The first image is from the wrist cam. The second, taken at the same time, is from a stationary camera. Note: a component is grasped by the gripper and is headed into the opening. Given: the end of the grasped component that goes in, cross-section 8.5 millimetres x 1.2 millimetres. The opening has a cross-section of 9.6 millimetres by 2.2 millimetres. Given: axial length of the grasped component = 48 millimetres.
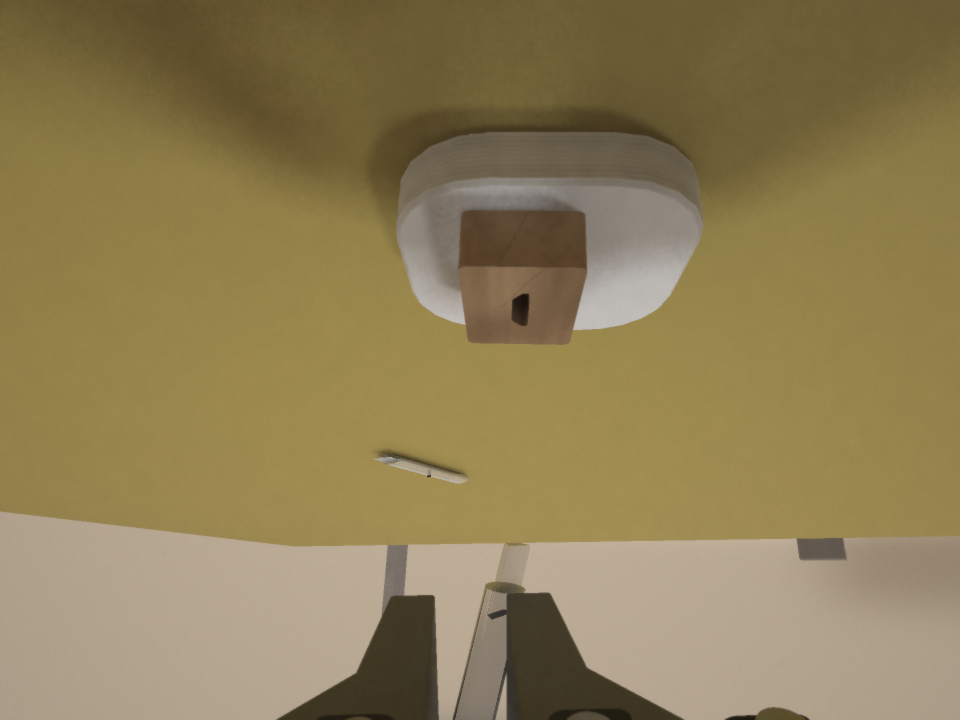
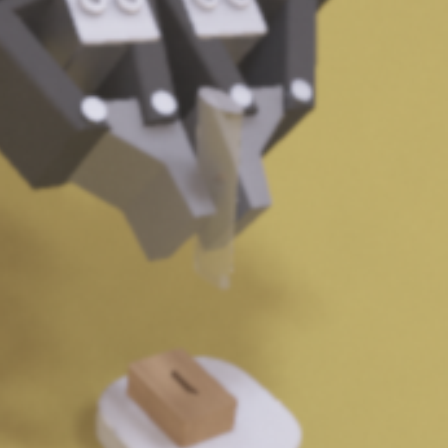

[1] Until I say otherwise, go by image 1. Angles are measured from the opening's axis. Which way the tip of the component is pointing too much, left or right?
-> It points too much to the right.

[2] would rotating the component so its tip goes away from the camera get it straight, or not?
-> yes

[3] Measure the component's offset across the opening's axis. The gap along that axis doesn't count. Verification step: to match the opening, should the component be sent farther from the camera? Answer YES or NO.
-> NO

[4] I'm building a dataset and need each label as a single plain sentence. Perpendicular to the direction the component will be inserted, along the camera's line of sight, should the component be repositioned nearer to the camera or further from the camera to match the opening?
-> It should be repositioned nearer to the camera.
